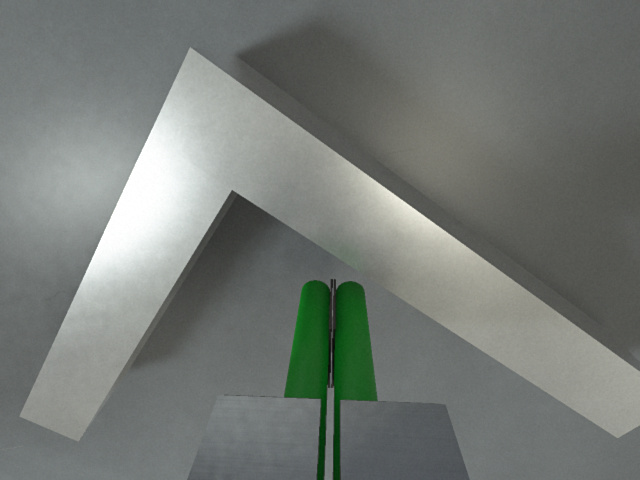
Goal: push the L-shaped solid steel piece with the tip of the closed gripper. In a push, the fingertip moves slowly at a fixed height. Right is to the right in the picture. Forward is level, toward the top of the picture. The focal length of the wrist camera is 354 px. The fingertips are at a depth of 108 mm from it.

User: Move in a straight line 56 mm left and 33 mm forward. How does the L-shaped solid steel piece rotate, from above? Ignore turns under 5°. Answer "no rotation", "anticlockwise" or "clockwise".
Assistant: no rotation

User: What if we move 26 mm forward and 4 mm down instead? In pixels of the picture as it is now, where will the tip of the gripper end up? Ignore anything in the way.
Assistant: (334, 222)
